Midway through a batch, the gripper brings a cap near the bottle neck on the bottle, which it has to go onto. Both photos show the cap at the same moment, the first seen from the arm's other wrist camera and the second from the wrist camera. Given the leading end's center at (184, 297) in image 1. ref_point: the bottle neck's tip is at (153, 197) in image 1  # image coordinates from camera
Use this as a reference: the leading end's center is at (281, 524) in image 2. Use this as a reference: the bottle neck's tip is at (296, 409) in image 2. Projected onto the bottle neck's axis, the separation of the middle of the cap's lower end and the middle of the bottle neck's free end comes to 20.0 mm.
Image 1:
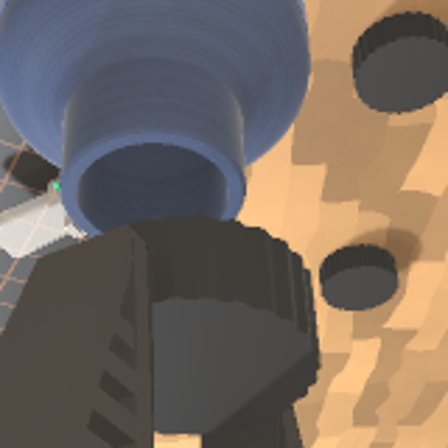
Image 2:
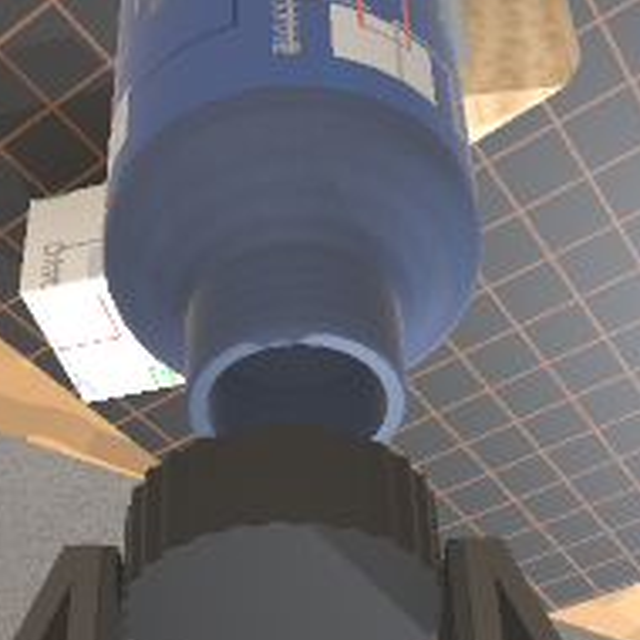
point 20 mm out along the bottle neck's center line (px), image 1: (153, 318)
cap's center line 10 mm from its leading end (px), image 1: (186, 367)
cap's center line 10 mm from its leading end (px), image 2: (283, 607)
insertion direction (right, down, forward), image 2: [-0.01, -0.86, 0.50]
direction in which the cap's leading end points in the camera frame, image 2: [-0.02, -0.86, 0.50]
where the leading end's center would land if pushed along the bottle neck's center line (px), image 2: (277, 376)
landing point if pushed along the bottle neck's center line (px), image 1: (181, 174)
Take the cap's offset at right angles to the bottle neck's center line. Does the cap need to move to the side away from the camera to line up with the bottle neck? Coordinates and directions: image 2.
Yes
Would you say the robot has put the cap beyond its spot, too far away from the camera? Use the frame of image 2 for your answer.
No
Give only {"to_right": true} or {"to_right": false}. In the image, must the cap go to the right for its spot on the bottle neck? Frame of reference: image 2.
{"to_right": true}
